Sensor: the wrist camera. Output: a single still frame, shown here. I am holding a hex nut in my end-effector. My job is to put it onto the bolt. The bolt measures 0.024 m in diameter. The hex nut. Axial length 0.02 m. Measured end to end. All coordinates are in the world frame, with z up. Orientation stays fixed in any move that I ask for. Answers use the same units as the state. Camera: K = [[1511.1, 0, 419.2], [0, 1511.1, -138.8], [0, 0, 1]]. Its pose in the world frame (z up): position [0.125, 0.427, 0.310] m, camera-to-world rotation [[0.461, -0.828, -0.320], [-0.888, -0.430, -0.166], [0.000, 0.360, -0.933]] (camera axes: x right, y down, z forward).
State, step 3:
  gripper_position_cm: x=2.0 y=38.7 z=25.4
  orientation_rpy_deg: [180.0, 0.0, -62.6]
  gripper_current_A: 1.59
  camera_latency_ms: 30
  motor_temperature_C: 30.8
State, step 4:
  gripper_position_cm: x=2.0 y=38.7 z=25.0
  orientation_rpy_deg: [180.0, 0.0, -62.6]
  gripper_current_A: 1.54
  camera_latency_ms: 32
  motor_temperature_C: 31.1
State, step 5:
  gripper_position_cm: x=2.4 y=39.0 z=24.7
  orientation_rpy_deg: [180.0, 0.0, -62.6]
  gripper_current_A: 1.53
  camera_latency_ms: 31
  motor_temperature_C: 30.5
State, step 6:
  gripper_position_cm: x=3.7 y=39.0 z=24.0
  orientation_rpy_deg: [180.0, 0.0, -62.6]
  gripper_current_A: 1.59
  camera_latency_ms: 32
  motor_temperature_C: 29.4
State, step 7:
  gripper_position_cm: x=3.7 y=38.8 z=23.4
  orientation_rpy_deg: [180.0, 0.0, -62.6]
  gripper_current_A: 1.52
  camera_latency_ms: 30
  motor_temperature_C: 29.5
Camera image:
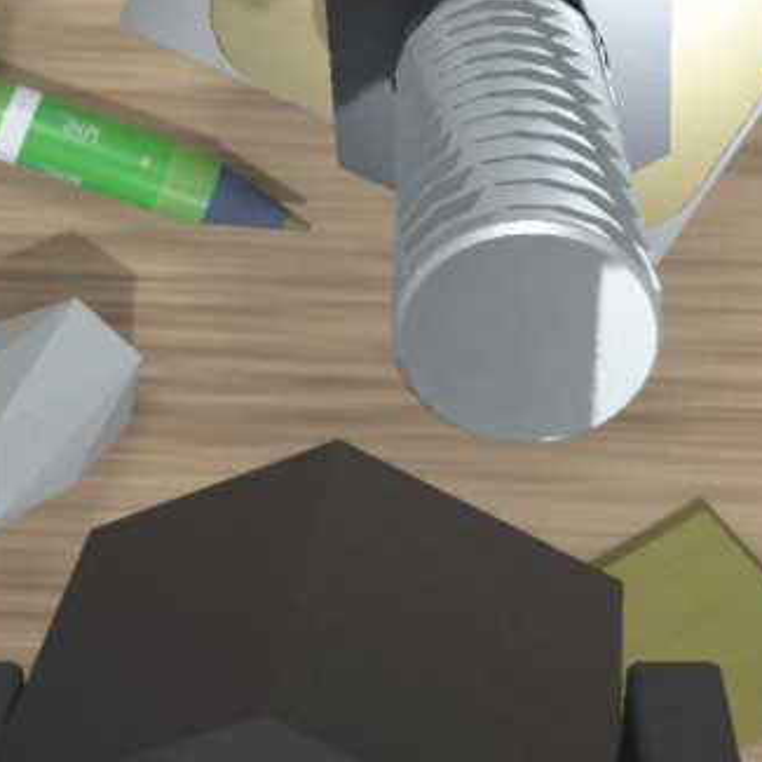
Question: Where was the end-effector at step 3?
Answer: x=2.0 y=38.7 z=25.4
